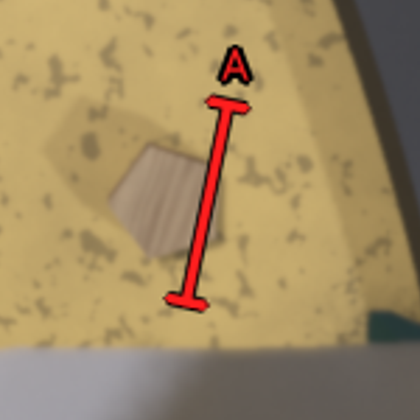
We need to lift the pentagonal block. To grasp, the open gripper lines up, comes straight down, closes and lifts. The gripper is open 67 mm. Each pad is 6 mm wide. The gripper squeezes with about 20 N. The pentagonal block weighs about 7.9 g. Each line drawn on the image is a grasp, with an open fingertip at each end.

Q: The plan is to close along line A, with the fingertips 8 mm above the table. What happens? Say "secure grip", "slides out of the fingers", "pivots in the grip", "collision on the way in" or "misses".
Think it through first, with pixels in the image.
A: Open fingertips: (186, 301) and (228, 104)
Way in: clear.
The fingers overlap it by 8 mm from their tips.
Width at the pads: 25 mm
Once gripped, the pads press on it about 20° from head-on.
Weight: about 7.9 g
Center of mass: (166, 199), 14 mm horizontally from the middle of where it's gripped
The pads can hold that.
Answer: secure grip
